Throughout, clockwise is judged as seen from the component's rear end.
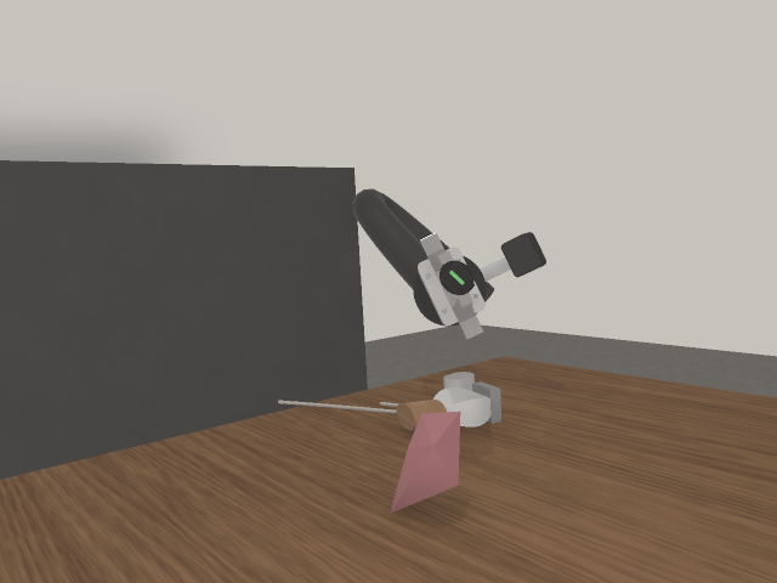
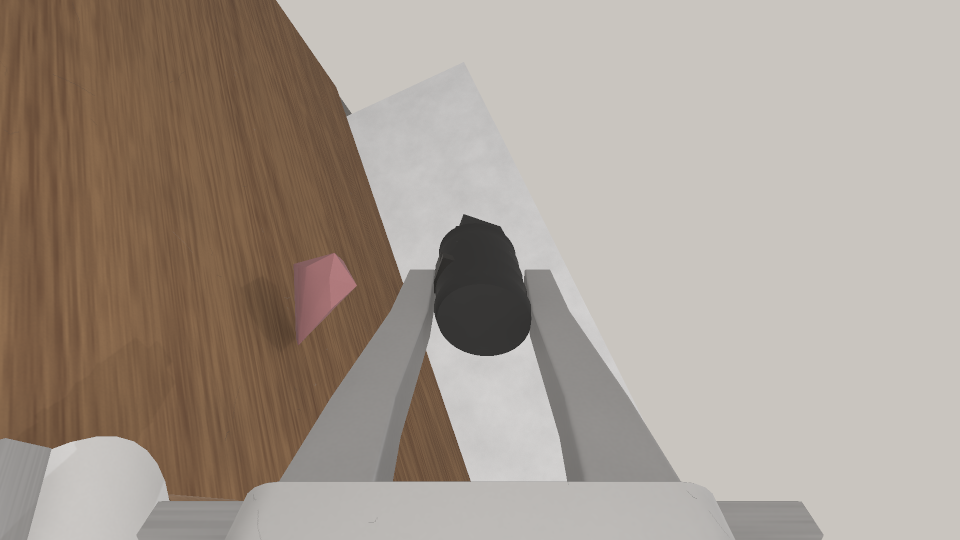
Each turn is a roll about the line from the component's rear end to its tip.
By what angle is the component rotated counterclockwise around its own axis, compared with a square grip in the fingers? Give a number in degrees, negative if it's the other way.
-20

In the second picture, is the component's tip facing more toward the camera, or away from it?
Away
